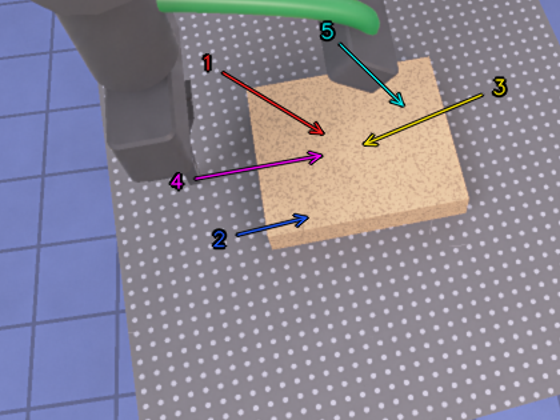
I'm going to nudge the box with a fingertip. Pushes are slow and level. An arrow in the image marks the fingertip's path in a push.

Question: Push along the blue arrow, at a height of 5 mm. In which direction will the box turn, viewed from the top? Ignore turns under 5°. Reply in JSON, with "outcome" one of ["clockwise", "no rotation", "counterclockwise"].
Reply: {"outcome": "counterclockwise"}
